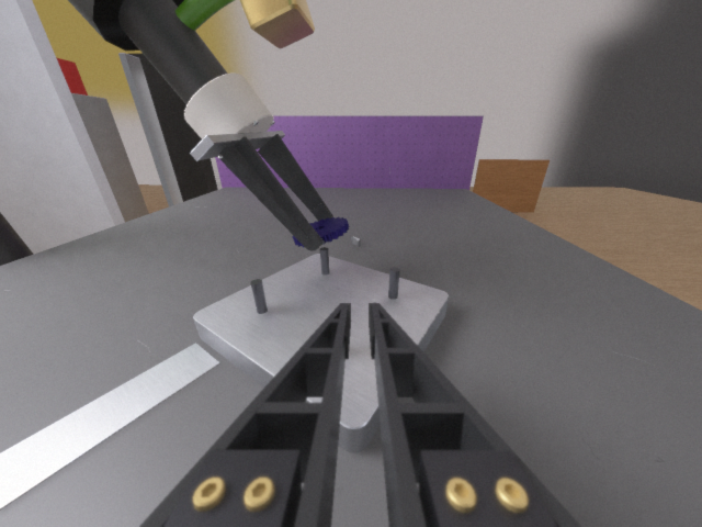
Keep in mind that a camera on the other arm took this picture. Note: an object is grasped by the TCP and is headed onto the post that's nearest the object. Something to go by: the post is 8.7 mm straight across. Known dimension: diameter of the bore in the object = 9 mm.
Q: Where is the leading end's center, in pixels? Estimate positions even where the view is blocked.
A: (322, 234)
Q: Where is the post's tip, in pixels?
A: (324, 248)
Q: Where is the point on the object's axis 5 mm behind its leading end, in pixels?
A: (320, 229)
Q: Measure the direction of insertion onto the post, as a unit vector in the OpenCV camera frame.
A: [0.00, 0.89, 0.45]
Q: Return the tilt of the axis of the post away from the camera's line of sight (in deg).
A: 67
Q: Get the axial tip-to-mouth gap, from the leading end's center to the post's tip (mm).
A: 14.1
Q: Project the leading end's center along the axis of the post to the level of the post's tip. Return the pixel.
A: (322, 247)
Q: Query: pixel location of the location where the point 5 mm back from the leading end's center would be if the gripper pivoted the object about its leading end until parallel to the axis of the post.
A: (321, 229)
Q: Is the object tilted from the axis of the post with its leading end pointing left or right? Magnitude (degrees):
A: 14° right
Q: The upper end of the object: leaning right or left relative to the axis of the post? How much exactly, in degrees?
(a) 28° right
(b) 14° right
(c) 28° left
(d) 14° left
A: d
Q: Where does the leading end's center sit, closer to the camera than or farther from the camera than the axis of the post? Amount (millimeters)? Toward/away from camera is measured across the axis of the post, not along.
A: Unclear from this view: somewhere between 5.0 mm closer and 8.0 mm farther. A closer look or another angle would help.
